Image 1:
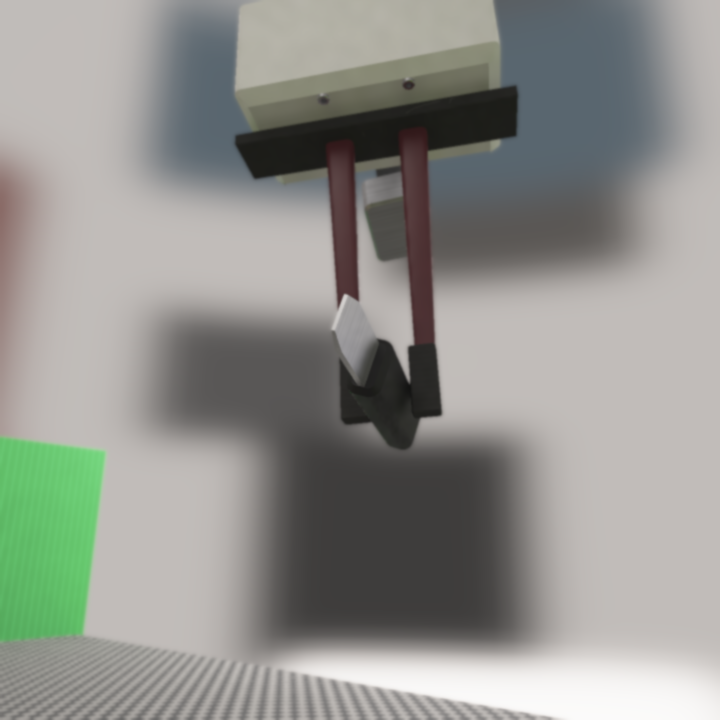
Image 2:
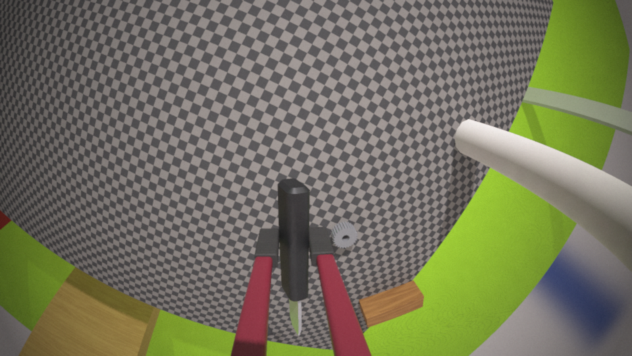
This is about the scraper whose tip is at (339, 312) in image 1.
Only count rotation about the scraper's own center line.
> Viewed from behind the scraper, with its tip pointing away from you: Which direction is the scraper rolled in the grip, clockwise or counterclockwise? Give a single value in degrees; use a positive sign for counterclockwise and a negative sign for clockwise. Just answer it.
21
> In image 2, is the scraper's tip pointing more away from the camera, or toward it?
away
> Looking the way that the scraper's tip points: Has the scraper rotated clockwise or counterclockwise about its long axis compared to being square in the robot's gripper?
counterclockwise
